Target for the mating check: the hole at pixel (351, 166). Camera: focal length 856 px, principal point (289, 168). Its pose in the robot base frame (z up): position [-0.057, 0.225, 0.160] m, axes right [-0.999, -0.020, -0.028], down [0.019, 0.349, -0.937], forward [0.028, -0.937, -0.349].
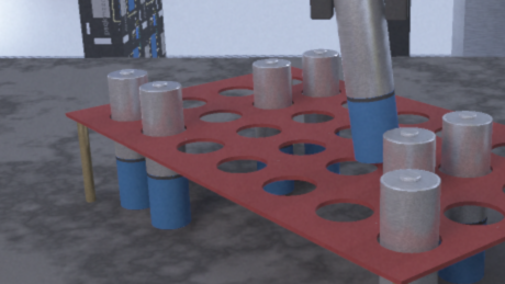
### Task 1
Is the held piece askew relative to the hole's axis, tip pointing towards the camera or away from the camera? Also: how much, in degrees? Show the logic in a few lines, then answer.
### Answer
Tip at (378, 156)
50 mm back along its center line: (362, 29)
If it were straight, that would be at (379, 28)
The difference has a component of 0.5 px away from the camera
At about 0.53 px/mm, that's 0.5 / 0.53 = 0.9 mm
Its top leans asin(0.9 / 50) = 1° that way, so its tip points towards the camera
Answer: towards, 1°

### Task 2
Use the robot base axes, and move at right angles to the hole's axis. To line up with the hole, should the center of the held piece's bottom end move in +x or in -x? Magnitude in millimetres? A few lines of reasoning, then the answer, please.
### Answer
Move right ≈ -10.2 mm, along [-1.00, 0.06, 0.00]
Move away from the camera ≈ -5.5 mm, along [-0.06, -1.00, 0.00]
x: -10.2 × -1.0 + -5.5 × -0.06 = 10.5 mm
Answer: +x, 10.5 mm

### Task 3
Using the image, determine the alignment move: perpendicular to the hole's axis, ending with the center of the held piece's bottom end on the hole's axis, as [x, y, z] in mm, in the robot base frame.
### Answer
[10.6, 4.9, 0.0]

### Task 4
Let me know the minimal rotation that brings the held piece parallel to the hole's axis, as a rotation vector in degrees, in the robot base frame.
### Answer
[-2, -7, 0]

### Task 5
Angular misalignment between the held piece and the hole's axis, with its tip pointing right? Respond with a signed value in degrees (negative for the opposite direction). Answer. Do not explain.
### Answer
7

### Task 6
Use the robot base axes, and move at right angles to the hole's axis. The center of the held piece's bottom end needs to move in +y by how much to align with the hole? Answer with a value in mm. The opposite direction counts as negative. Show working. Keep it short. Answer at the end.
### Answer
Move right ≈ -10.2 mm, along [-1.00, 0.06, 0.00]
Move away from the camera ≈ -5.5 mm, along [-0.06, -1.00, 0.00]
y: -10.2 × 0.06 + -5.5 × -1.0 = 4.9 mm
Answer: 4.9

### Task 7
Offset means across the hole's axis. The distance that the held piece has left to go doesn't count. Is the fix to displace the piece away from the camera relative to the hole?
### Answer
No

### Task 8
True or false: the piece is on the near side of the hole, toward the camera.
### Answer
False
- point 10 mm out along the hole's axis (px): (351, 141)
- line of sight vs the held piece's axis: 72°
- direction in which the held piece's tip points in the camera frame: [0.15, 0.94, 0.32]
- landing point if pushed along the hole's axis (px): (378, 161)
